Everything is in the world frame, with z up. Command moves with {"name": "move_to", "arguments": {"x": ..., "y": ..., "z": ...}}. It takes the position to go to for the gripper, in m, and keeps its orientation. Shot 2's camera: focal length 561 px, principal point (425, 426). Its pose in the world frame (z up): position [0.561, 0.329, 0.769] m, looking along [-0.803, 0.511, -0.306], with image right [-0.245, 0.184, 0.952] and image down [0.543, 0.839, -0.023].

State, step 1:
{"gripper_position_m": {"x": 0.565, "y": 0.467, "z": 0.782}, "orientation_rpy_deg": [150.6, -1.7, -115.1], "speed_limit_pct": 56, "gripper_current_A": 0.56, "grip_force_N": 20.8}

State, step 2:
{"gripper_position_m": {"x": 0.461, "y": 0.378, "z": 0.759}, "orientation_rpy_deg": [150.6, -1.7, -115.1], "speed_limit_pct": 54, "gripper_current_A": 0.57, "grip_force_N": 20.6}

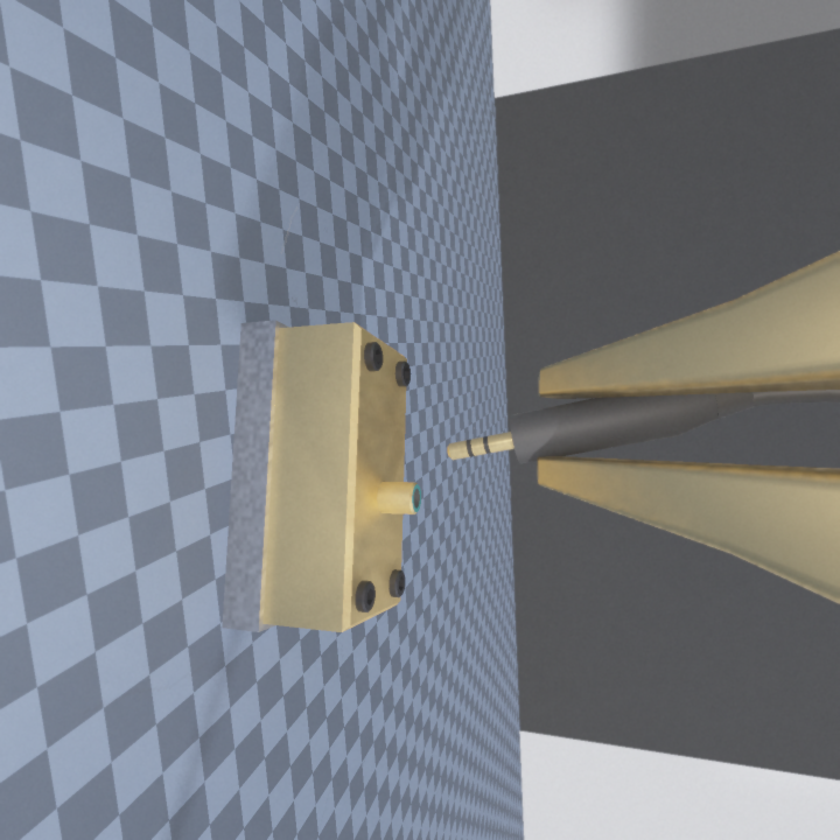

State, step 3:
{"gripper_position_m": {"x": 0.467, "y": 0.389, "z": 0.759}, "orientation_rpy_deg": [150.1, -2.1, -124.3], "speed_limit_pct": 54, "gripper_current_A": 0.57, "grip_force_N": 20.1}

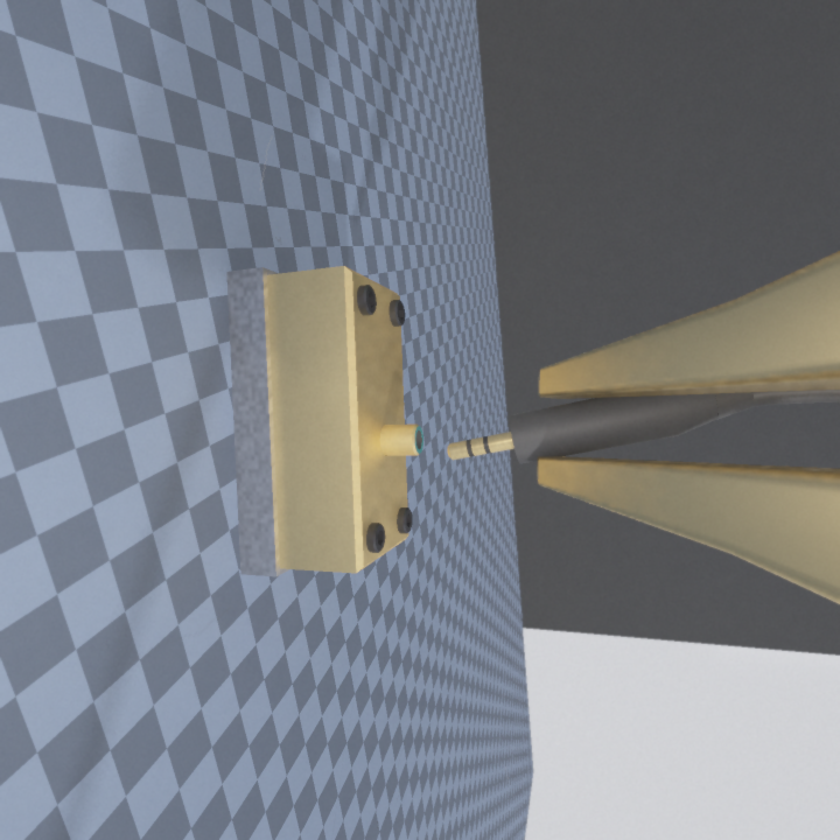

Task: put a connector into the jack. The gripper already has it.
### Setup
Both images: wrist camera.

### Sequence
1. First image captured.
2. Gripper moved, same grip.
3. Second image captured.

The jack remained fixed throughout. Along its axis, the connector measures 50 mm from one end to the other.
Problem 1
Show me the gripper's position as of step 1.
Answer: {"x": 0.565, "y": 0.467, "z": 0.782}
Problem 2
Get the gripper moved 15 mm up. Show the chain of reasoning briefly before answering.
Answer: Now at {"x": 0.467, "y": 0.389, "z": 0.759}
Move by {"x": 0.000, "y": 0.000, "z": 0.015}
x: 0.467 + 0.000 = 0.467
y: 0.389 + 0.000 = 0.389
z: 0.759 + 0.015 = 0.774
Answer: {"name": "move_to", "arguments": {"x": 0.467, "y": 0.389, "z": 0.774}}
